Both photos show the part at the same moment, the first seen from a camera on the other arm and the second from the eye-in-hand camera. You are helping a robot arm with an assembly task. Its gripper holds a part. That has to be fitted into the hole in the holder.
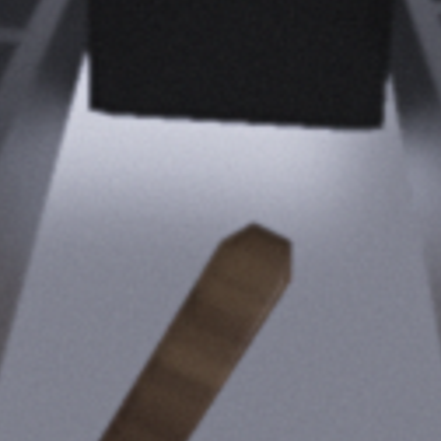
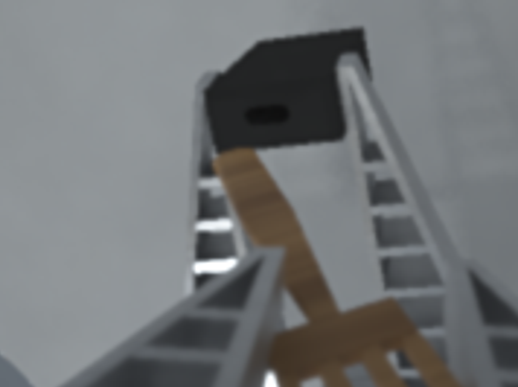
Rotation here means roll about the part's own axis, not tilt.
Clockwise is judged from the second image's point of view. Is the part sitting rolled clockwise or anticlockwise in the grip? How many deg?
anticlockwise, 14°
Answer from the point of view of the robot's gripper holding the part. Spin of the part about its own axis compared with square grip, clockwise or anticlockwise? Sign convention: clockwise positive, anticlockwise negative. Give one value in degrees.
-14
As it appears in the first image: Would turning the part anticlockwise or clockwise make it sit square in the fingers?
anticlockwise
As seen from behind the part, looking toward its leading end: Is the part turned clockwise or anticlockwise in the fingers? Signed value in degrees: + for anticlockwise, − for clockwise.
14
